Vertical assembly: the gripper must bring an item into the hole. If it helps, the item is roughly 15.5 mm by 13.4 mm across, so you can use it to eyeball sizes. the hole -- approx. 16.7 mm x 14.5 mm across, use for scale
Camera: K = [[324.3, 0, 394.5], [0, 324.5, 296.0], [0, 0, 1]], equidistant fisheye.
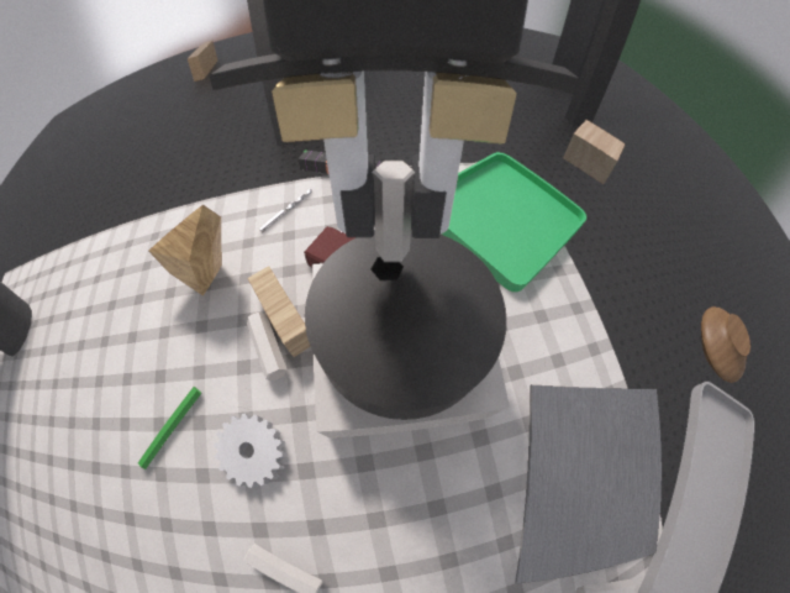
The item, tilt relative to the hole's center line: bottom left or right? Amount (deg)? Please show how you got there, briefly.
Bottom at x=392, y=251
30 mm back along its center line: x=393, y=200
If it were straight, that would be at x=395, y=205
The difference has a component of 1.9 px left
At about 2.54 px/mm, that's 1.9 / 2.54 = 0.7 mm
Its back end leans asin(0.7 / 30) = 1° that way, so its bottom points right
Final answer: Right, 1°
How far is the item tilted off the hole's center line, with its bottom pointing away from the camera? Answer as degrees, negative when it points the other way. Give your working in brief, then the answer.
Bottom at x=392, y=251
30 mm back along its center line: x=393, y=200
If it were straight, that would be at x=395, y=205
The difference has a component of 4.2 px away from the camera
At about 1.74 px/mm, that's 4.2 / 1.74 = 2.4 mm
Its back end leans asin(2.4 / 30) = 5° that way, so its bottom points toward the camera
Final answer: -5
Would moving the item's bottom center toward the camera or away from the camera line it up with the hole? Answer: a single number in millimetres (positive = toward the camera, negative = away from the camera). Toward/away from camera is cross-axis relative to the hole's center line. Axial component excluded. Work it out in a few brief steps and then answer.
Bottom at x=392, y=251, hole at x=387, y=268
Gap along the axis ≈ 10.7 mm
Pushed straight in, it lands at x=392, y=264
Its miss has a component of 3.7 px away from the camera
Scale that way ≈ 1.68 px/mm
Offset = 3.7 / 1.68 = 2.2 mm
Final answer: 2.2
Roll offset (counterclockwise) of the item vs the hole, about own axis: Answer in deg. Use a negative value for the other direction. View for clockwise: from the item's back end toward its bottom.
-7
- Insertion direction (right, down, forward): [-0.03, 0.49, 0.87]
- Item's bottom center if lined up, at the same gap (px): x=387, y=254
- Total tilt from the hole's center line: 5°
